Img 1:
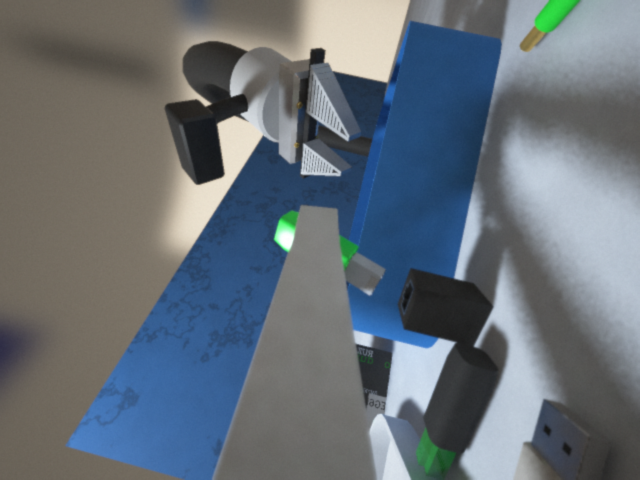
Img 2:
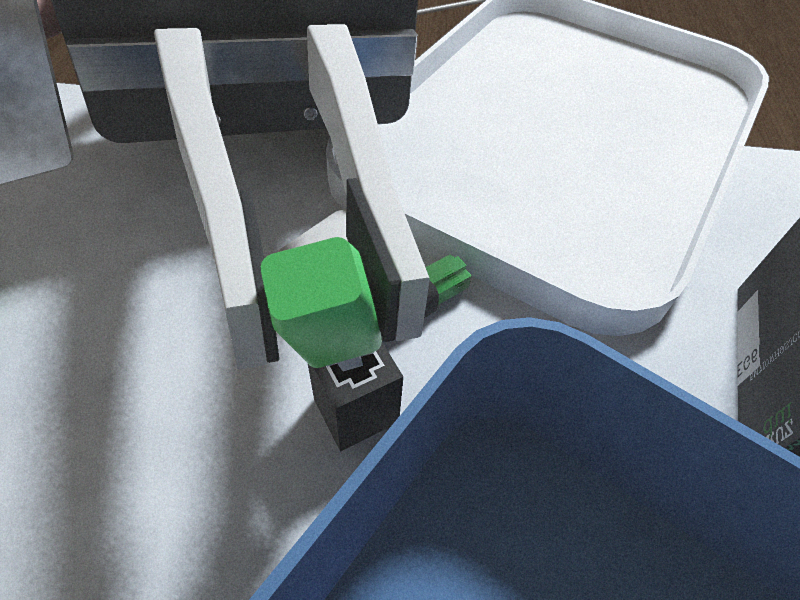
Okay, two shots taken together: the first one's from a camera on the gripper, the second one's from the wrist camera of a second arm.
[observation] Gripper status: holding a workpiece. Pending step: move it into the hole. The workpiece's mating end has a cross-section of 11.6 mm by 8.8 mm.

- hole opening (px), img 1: (407, 297)
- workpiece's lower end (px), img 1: (378, 282)
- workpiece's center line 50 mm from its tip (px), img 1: (284, 226)
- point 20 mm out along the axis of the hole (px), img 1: (361, 285)
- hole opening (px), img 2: (353, 363)
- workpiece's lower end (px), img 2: (347, 346)
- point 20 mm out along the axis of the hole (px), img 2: (351, 320)
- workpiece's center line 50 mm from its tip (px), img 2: (311, 279)
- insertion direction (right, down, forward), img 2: [-0.05, 0.60, 0.80]
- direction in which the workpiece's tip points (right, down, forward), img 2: [0.02, 0.30, 0.95]
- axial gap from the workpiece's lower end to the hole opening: 13.2 mm
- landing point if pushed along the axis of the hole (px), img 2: (349, 373)
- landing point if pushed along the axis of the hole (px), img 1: (408, 290)
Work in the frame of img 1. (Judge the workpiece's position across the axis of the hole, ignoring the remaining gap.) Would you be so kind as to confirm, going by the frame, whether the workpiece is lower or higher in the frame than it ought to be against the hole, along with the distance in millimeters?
Higher, 3.0 mm
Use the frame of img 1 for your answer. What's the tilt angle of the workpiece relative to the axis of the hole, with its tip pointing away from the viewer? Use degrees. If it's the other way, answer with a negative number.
-8
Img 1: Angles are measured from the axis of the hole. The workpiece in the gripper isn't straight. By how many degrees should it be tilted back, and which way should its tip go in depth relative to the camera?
8°, tip away from the camera
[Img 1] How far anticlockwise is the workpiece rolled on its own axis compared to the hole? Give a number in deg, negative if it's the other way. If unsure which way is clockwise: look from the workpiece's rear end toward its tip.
-13
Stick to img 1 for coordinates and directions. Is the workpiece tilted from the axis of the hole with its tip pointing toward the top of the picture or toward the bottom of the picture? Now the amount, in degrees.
down, 18°
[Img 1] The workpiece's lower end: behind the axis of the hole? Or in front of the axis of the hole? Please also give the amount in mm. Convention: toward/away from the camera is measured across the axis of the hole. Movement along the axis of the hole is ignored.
behind, 0.8 mm
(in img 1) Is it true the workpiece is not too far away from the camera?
No
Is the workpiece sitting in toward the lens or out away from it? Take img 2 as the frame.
in
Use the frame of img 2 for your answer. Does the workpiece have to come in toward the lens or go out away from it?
out
